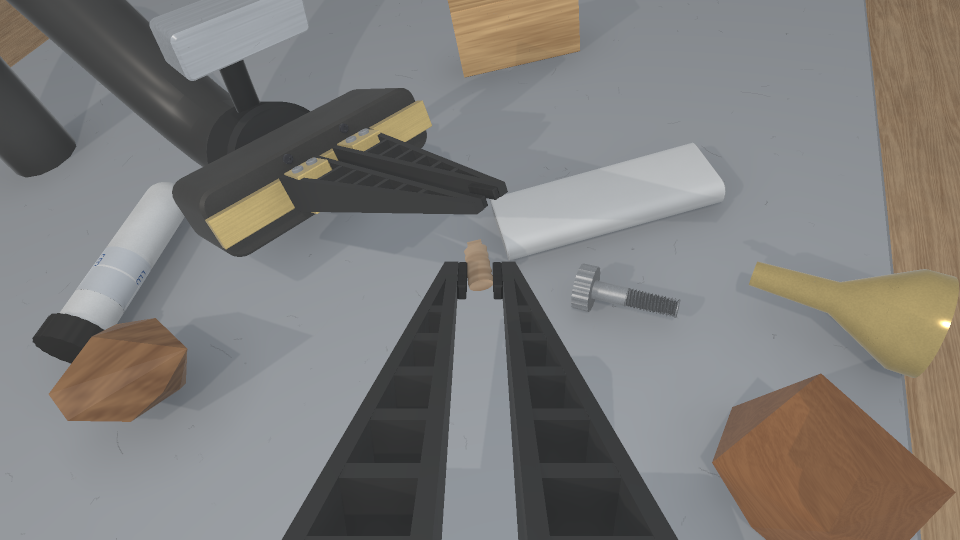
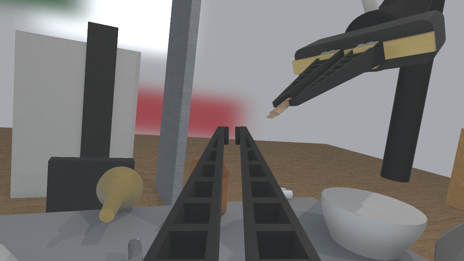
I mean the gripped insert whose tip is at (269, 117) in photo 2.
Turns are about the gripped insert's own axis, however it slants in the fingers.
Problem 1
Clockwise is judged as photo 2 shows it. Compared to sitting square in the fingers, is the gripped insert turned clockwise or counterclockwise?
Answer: Clockwise

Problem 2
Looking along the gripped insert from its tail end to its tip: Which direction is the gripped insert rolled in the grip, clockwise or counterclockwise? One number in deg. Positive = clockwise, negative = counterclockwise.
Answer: -13

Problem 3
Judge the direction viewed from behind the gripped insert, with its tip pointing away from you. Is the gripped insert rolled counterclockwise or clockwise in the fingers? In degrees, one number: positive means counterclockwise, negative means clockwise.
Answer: +13

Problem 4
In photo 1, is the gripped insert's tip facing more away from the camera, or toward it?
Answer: Away

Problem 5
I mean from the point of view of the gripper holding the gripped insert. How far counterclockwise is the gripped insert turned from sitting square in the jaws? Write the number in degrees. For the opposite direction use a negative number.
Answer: +13
